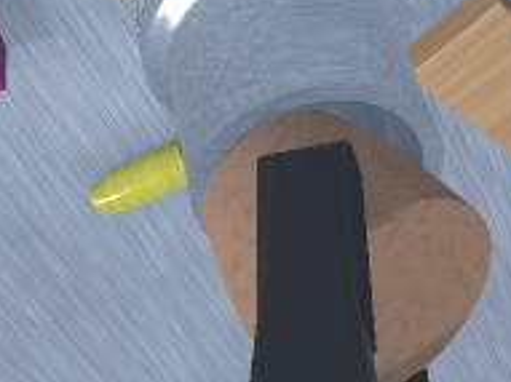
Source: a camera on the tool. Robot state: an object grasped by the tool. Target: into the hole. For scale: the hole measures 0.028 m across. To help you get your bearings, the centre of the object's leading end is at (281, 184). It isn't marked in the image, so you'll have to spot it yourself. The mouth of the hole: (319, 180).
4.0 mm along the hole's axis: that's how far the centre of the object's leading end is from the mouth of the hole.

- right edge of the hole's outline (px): (422, 151)
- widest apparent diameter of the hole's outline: 216 px
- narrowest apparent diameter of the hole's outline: 146 px
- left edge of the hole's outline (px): (214, 209)
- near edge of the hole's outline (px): (299, 105)
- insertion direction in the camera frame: [-0.18, -0.56, 0.81]
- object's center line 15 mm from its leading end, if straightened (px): (306, 281)

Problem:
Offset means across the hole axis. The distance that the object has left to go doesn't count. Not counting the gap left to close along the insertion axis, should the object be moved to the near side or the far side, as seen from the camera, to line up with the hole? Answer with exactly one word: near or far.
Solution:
far

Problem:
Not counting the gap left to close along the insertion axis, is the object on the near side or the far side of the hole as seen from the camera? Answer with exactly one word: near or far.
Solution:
near
